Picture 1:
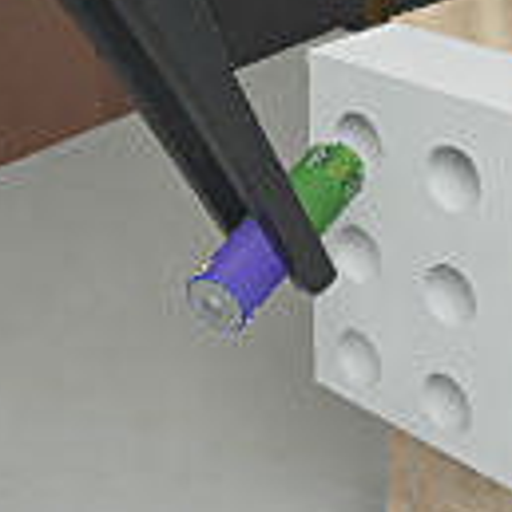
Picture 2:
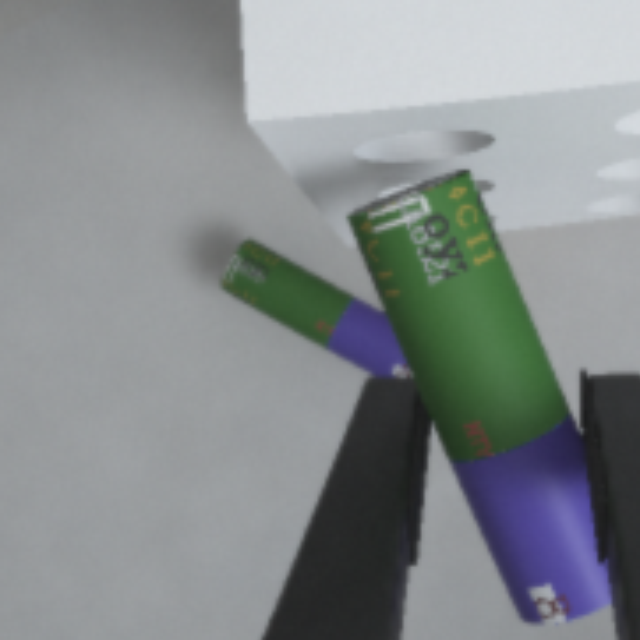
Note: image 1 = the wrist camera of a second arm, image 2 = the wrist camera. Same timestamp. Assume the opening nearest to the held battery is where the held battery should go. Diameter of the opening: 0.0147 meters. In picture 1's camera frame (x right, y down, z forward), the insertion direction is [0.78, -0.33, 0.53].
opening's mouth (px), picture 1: (358, 144)
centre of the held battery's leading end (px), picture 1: (338, 165)
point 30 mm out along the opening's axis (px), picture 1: (254, 184)
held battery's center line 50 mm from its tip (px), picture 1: (214, 305)
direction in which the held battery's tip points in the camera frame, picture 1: [0.55, -0.61, 0.57]
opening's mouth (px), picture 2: (424, 146)
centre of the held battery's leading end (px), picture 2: (407, 191)
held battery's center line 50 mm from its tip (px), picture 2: (580, 594)
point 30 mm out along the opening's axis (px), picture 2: (455, 432)
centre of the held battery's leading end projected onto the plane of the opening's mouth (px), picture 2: (404, 157)
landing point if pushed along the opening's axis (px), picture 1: (350, 160)
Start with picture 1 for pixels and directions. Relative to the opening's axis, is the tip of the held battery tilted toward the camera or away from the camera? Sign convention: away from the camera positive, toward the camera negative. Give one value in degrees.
7
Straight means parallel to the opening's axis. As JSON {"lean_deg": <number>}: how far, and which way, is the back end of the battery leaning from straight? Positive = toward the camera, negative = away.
{"lean_deg": 7}
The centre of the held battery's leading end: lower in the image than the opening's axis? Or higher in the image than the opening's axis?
lower
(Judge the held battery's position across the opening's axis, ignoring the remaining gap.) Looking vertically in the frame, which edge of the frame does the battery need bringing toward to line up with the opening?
The top edge
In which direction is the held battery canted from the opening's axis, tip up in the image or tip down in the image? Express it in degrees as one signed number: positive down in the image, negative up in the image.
-20
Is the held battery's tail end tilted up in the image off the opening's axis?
no
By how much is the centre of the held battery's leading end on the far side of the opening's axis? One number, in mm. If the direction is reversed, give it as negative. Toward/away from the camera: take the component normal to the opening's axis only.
4.4
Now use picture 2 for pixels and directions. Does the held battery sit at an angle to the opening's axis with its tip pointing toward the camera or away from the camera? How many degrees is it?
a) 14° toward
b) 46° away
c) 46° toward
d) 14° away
a
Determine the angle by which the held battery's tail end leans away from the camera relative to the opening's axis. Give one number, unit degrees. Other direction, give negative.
14
